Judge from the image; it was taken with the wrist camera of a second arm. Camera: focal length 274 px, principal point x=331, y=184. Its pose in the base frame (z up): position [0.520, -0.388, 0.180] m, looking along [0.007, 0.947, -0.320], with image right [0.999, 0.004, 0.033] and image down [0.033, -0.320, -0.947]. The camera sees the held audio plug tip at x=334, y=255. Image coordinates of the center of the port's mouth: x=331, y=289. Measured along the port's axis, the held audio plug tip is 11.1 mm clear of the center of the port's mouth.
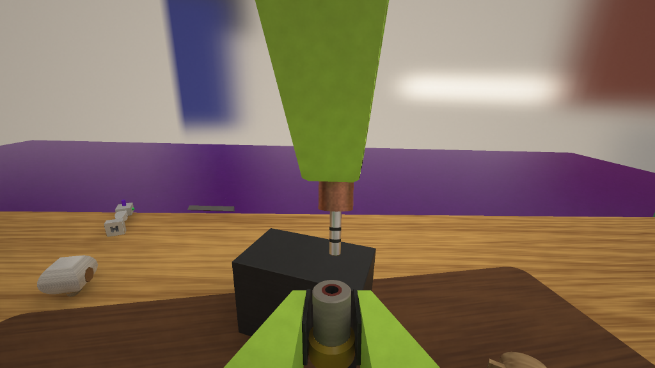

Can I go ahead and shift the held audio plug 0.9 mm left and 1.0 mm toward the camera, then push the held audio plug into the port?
Not yet. Swing the held audio plug's rear end 10° toward the camera, pivoting on its leading end. Then make that move, and slide it straight in.

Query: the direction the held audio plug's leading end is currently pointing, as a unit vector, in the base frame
[0.02, -0.29, -0.96]

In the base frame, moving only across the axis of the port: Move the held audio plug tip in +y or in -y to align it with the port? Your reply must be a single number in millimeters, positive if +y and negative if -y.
-1.0

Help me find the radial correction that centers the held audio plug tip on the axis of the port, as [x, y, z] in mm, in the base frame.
[-0.9, -1.0, 0.1]

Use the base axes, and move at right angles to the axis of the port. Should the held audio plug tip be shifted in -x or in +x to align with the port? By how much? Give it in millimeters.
0.9 mm -x
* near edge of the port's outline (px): x=331, y=293
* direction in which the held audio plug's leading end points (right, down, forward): [-0.02, 1.00, 0.04]
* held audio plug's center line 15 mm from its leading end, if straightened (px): x=335, y=207
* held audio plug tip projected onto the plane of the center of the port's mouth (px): x=334, y=288
